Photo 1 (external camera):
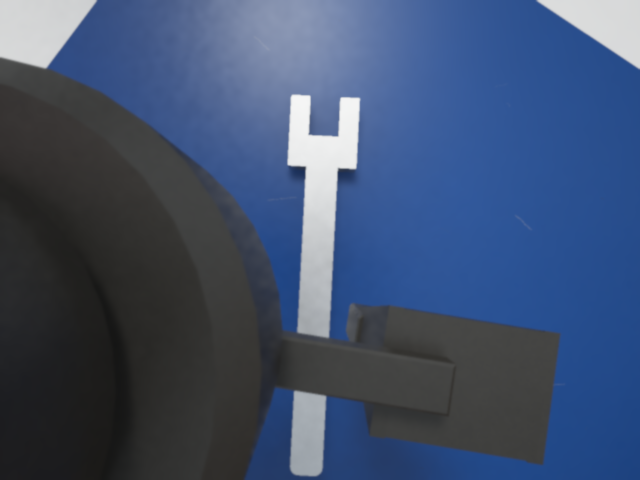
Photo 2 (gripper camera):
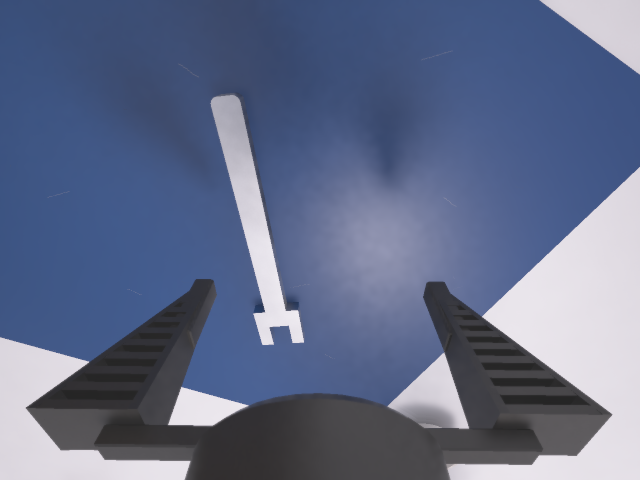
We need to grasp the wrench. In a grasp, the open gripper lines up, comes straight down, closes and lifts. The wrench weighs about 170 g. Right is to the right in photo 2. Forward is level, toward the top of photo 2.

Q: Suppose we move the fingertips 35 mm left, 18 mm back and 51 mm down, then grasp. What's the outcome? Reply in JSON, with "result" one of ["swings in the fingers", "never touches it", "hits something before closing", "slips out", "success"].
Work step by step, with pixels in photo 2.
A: Open fingertips: [187, 255] and [341, 257]
Their height above the table: 2 mm
Way in: clear.
The fingers overlap it by 6 mm from their tips.
Width at the pads: 14 mm
Once gripped, the pads press on it about 5° from head-on.
Weight: about 170 g
Center of mass: [263, 255], 2 mm horizontally from the middle of where it's gripped
The pads can hold that.
Answer: {"result": "success"}

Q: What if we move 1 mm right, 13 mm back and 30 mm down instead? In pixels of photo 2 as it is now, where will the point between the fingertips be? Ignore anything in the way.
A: [322, 272]

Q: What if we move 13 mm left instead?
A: [291, 288]

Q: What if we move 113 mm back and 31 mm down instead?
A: [320, 378]

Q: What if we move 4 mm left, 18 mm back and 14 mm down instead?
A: [313, 298]

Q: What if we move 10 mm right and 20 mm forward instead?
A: [343, 253]
